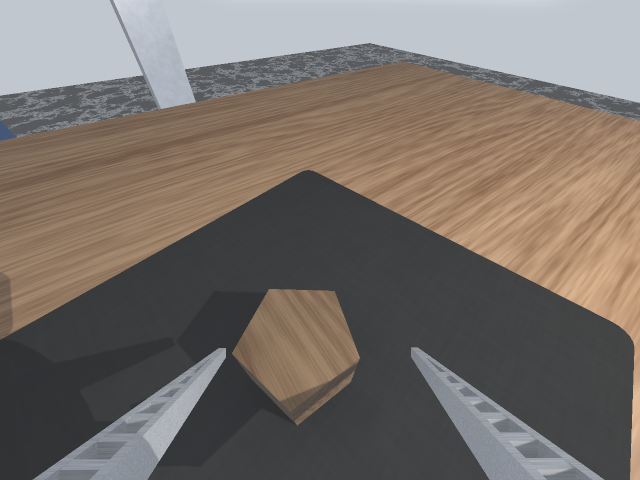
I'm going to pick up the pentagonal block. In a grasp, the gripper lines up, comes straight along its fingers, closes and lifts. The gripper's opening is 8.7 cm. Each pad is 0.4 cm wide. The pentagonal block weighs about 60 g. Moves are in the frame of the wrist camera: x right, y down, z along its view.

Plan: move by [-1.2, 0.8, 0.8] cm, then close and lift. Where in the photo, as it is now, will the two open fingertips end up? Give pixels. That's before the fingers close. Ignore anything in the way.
[207, 359] and [380, 359]

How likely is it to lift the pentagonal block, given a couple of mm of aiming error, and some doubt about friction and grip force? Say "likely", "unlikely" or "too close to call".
likely
